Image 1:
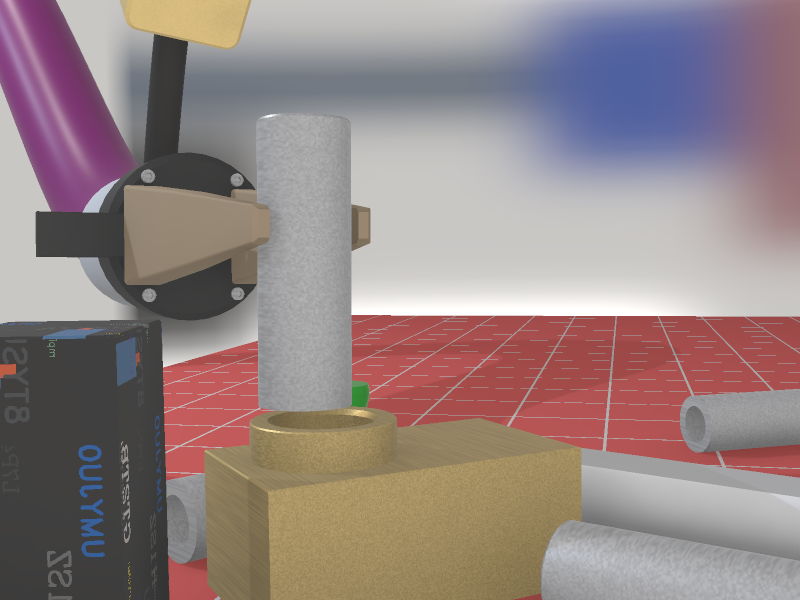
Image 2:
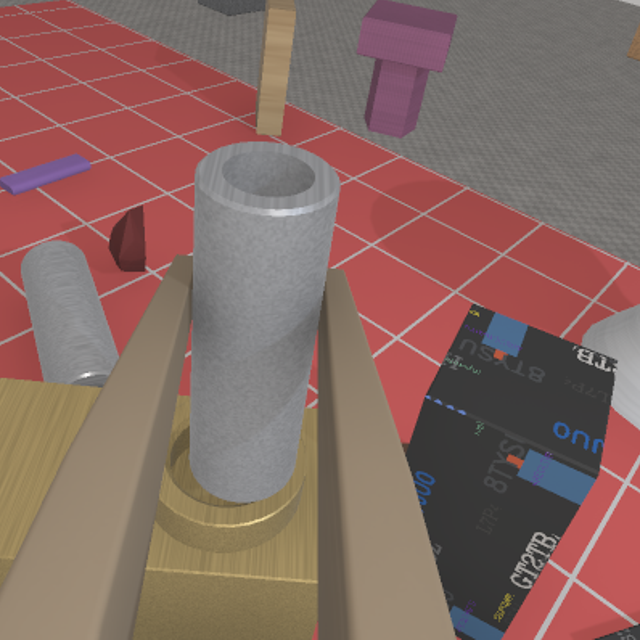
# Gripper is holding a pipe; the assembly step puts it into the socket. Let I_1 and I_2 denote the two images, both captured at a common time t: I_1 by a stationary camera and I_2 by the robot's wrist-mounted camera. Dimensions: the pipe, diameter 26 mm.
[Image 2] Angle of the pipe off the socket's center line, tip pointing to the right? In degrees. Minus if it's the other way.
1

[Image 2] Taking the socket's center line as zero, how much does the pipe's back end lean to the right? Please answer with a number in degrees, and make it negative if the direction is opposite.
-1

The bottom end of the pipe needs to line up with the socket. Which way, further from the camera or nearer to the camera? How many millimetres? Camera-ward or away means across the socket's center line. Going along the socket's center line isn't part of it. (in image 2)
3.3 mm further

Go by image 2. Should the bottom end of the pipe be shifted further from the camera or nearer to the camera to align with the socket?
Further

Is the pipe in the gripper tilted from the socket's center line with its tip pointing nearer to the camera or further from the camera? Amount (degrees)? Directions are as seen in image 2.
1° further
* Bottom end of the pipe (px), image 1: (305, 404)
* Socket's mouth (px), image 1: (323, 418)
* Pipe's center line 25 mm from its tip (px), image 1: (305, 314)
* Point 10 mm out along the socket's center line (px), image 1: (322, 382)
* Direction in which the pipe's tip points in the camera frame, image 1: [0.00, 1.00, 0.03]
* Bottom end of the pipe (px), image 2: (243, 455)
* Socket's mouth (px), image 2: (227, 453)
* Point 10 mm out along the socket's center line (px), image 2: (229, 426)
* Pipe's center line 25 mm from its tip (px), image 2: (249, 384)
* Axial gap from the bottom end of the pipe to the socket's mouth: 3.8 mm
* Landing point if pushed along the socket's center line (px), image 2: (241, 465)
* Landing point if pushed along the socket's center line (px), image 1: (305, 417)

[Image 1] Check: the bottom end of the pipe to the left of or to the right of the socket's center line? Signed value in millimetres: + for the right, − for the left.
-4.9
